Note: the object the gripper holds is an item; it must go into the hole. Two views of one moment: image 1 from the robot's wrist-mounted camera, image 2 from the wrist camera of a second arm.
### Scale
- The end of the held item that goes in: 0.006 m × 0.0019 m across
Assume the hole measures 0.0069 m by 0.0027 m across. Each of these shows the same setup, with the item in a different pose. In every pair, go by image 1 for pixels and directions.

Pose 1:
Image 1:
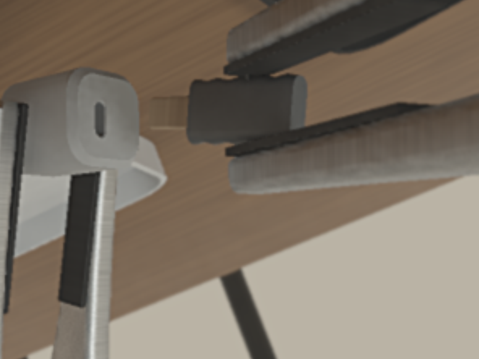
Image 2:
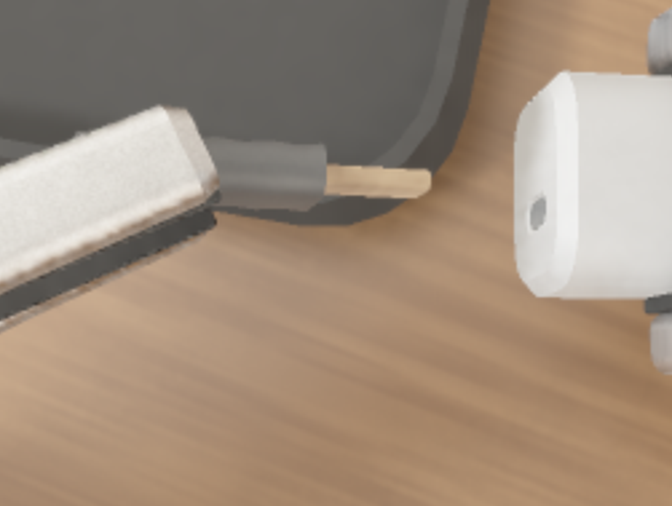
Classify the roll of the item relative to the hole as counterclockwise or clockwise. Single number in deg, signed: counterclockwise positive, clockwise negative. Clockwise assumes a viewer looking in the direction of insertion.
0
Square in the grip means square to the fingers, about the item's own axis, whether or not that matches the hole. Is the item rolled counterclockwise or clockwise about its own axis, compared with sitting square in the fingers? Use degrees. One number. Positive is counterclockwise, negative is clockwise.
0
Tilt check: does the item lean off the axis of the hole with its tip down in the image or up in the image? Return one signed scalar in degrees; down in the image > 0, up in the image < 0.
-6

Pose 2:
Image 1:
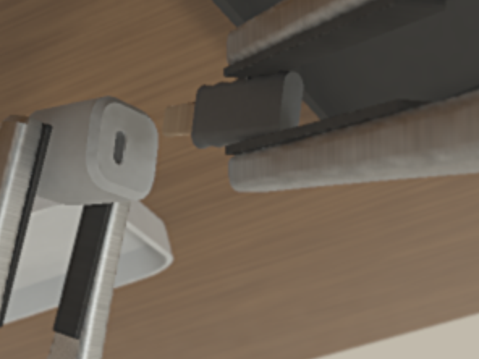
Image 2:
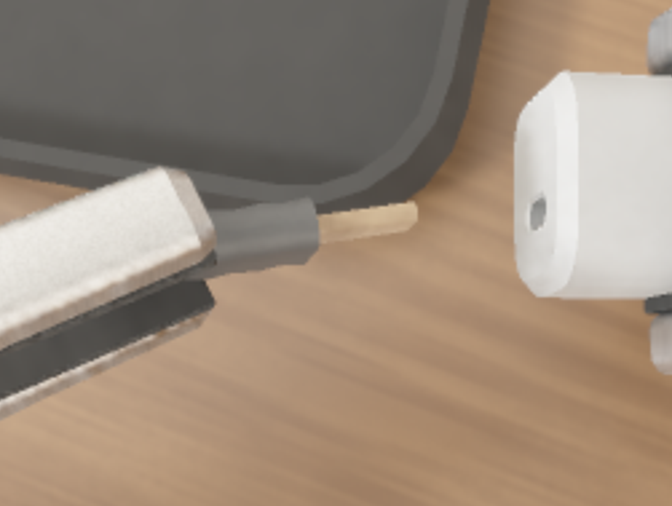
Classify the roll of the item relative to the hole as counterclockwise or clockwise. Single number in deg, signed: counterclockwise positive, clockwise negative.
4
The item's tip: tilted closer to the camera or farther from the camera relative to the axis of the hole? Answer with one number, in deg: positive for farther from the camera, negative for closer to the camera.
12
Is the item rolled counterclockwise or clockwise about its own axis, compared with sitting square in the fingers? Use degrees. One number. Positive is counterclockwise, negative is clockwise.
-8
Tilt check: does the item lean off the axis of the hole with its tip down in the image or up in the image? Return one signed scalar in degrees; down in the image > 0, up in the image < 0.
-1

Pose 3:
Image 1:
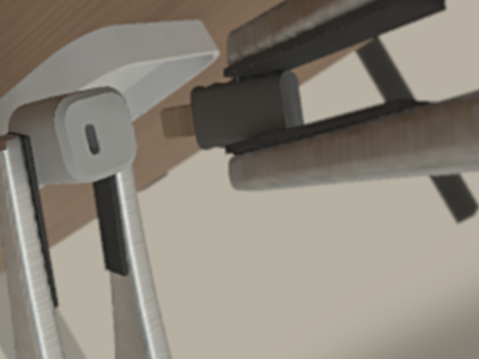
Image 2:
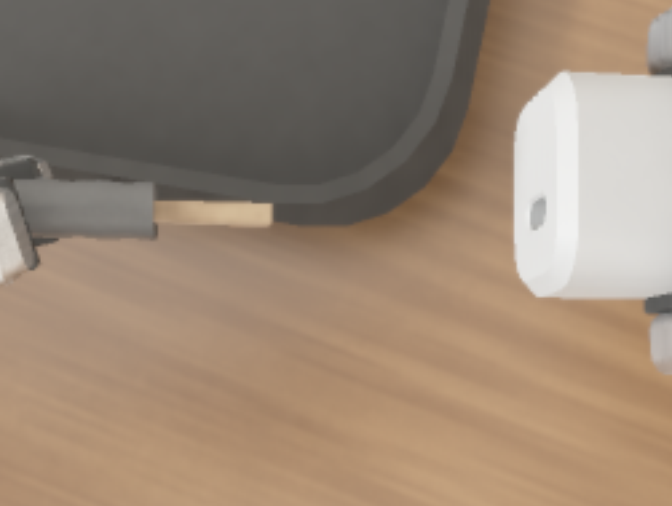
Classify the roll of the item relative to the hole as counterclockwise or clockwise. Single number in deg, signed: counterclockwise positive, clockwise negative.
-6
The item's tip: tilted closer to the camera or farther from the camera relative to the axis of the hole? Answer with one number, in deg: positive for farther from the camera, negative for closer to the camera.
0
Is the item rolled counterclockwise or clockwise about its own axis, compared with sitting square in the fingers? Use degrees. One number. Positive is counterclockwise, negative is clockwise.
13
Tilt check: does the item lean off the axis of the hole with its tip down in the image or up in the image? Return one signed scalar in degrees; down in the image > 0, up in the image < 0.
1
